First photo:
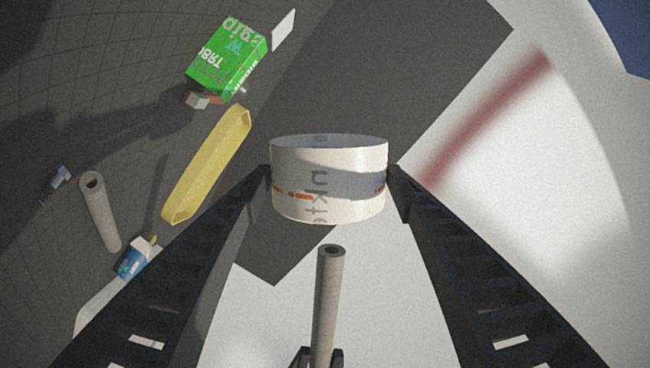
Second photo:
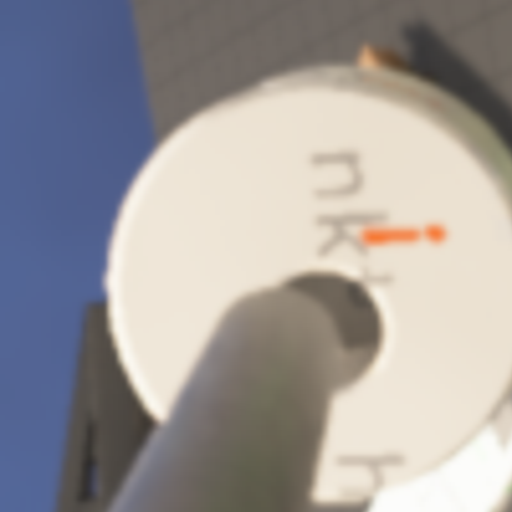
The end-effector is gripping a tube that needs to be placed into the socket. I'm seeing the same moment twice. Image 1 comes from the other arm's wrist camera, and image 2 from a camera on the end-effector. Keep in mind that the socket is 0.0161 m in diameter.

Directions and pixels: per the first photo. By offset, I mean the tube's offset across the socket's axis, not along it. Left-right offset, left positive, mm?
-2 mm
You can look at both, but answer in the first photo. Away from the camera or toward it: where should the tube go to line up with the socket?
Toward it
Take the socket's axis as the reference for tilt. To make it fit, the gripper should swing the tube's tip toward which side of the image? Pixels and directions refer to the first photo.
Left
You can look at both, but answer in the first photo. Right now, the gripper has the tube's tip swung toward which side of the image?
Right
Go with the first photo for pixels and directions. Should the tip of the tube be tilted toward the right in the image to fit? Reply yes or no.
no
